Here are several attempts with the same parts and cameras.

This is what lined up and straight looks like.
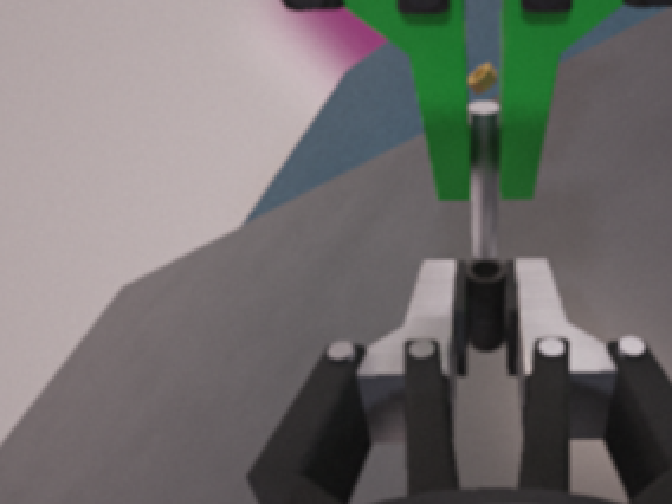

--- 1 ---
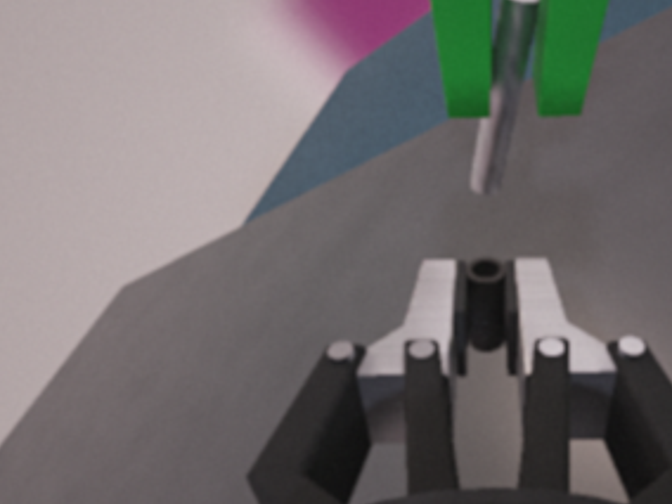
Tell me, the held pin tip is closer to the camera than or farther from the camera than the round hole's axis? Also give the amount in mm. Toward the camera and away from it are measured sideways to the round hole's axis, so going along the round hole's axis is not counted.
Closer, 10.6 mm

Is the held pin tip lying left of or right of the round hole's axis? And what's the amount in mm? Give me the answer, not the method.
Right, 0.2 mm

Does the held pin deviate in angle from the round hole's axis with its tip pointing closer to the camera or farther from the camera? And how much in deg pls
Farther, 8.6°

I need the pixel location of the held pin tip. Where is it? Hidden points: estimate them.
(485, 185)

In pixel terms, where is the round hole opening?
(485, 269)

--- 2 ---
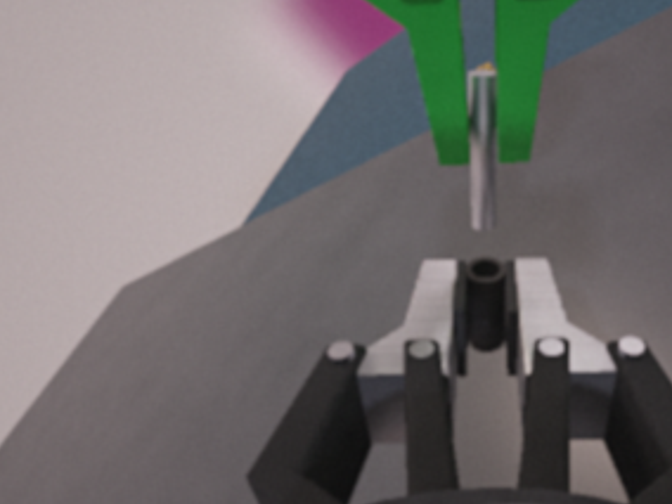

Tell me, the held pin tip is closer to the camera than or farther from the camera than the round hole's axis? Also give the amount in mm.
Farther, 7.1 mm

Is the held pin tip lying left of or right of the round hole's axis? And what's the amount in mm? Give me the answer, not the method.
Left, 0.3 mm

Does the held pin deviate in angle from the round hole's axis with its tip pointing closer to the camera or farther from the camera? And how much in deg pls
Closer, 7.7°

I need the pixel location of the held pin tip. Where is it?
(484, 225)

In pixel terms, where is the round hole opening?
(485, 269)

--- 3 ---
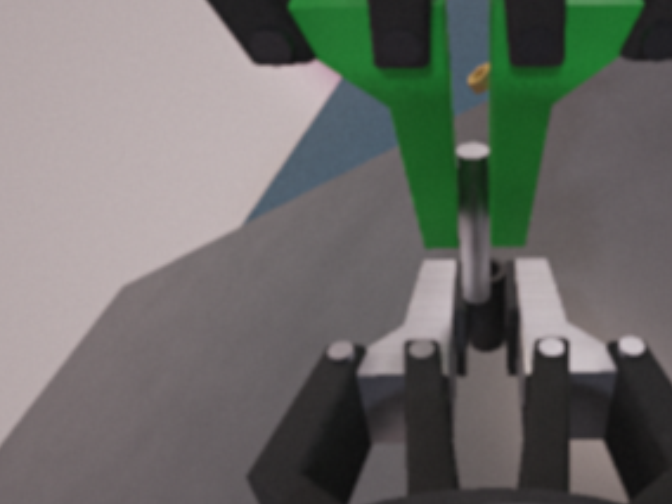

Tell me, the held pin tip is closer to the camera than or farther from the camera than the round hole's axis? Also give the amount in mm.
Closer, 10.6 mm

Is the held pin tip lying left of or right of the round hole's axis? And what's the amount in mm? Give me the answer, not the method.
Left, 2.2 mm

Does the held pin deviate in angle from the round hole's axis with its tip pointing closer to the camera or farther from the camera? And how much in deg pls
0.0°

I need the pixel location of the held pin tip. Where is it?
(476, 294)

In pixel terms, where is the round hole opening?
(485, 269)

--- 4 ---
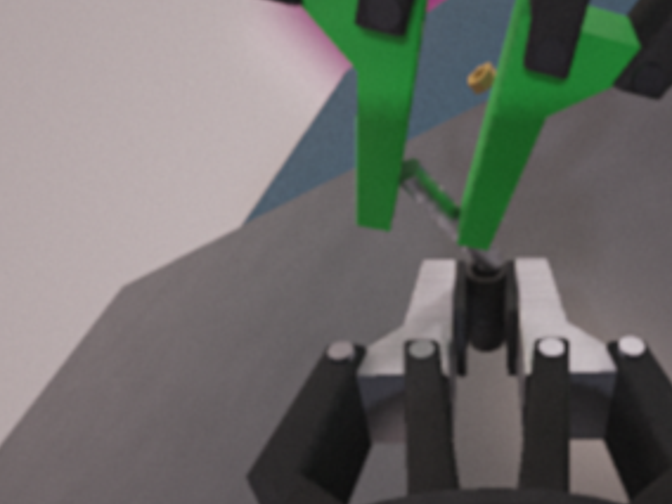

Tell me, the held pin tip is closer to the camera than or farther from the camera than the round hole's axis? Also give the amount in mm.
Farther, 0.6 mm

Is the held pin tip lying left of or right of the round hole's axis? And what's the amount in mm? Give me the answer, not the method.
Right, 1.4 mm

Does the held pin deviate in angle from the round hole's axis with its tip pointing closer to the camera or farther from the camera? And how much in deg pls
Farther, 17.3°

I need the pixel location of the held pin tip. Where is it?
(491, 262)

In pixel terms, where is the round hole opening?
(485, 269)
